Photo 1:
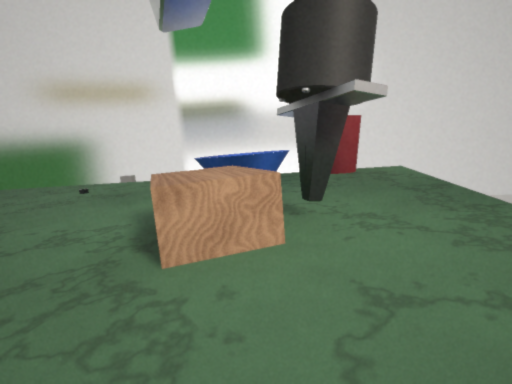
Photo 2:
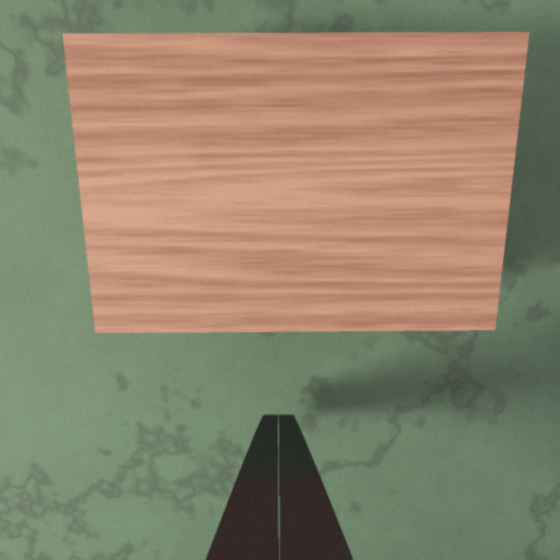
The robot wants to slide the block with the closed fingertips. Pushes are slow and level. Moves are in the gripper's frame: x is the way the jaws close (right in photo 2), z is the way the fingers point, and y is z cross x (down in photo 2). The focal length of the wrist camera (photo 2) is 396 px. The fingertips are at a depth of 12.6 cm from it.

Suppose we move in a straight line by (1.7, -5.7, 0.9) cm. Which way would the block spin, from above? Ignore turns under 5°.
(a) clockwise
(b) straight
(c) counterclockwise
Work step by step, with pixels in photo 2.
The push goes from (278, 425) to (337, 245).
In photo 2, it goes mostly up.
The center of mass is at (292, 193).
The push's line passes right of the center of mass.
Pushing up, right of the center of mass, turns it counterclockwise.
Answer: c
